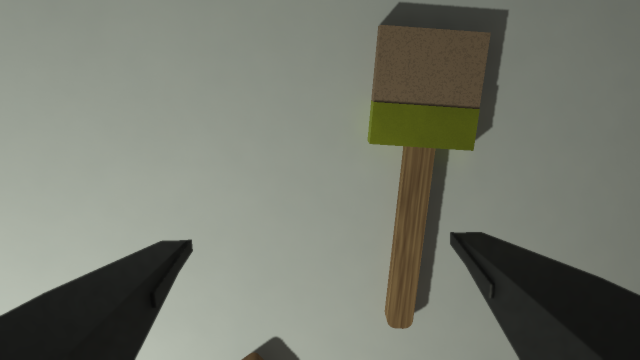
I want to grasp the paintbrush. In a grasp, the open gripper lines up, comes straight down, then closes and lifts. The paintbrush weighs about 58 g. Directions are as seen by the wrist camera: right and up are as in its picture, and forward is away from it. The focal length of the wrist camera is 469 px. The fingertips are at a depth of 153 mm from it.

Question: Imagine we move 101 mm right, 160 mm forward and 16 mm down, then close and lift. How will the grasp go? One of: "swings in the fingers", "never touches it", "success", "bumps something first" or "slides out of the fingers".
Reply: bumps something first

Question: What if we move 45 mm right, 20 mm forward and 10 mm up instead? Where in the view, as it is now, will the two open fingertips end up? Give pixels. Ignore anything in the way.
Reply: (328, 209) and (555, 203)
